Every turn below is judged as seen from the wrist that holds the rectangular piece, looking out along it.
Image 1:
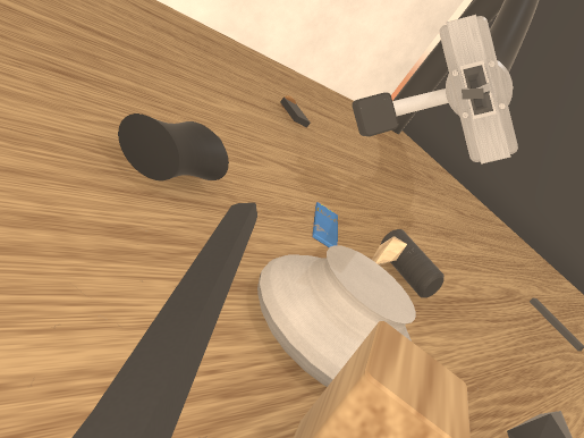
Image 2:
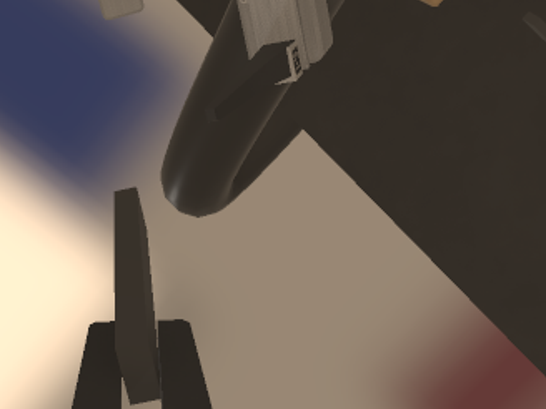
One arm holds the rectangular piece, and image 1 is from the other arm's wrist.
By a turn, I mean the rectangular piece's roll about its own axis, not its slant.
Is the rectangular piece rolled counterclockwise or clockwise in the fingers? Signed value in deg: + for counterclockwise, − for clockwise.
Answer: 11
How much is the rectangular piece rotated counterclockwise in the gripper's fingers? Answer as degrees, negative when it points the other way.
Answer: 11
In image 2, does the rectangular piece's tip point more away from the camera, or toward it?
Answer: away
